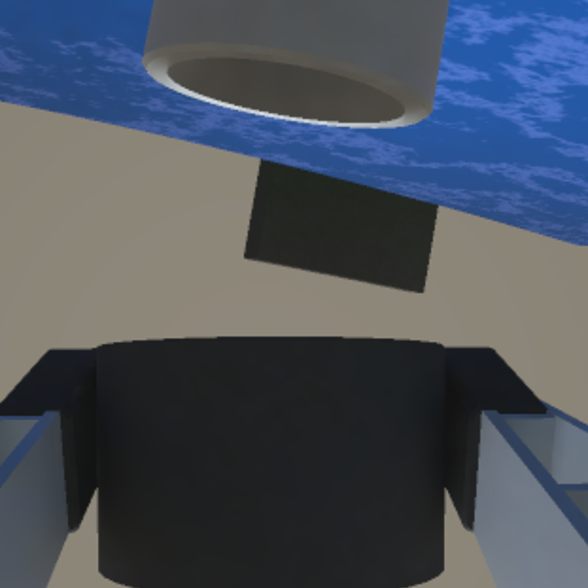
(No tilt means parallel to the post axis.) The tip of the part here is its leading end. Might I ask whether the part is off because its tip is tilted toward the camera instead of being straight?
No

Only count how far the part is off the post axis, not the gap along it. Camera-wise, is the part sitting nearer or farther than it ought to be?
nearer

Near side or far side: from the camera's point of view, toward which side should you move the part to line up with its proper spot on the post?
Far side

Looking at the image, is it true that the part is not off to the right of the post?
No

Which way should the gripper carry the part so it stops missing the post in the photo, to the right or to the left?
It should carry it to the left.

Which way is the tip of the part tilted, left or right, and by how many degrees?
Left, 10 degrees

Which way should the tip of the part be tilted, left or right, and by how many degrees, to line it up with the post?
Right, 10 degrees
